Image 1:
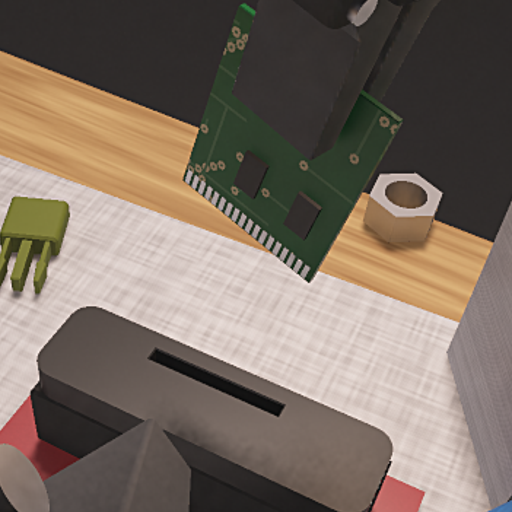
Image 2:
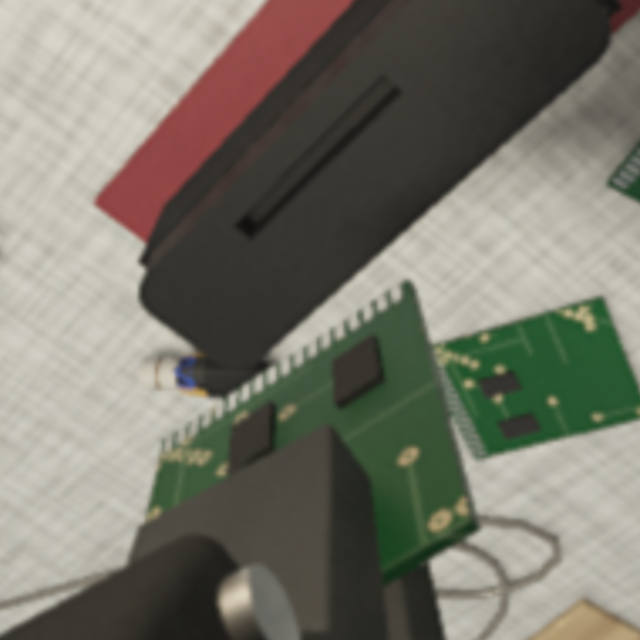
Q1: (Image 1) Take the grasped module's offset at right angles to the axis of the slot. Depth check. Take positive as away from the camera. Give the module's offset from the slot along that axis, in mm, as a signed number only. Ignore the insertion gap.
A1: -1
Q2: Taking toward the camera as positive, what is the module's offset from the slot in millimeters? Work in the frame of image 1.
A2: 1 mm
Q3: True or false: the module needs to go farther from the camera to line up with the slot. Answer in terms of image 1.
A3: True
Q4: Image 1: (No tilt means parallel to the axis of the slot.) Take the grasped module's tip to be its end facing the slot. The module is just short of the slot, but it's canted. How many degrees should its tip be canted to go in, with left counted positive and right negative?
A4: -12°
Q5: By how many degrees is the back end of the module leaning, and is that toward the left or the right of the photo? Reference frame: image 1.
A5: 12°, toward the right.
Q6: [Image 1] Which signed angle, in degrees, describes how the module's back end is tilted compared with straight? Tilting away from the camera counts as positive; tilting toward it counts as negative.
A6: -3°
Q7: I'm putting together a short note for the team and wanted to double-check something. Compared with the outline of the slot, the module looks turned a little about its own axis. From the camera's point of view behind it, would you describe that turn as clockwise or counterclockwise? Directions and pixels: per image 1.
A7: Clockwise
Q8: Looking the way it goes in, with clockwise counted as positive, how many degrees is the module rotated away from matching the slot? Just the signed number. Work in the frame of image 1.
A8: +13
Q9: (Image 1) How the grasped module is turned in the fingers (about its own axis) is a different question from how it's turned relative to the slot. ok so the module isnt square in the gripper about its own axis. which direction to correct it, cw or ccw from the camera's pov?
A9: cw
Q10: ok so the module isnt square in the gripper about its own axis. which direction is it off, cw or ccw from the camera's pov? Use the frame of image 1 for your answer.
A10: ccw
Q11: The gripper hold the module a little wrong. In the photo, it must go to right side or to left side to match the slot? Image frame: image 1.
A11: Left side
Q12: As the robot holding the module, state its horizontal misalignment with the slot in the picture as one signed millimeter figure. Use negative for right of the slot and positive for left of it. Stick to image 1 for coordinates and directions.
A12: -3 mm
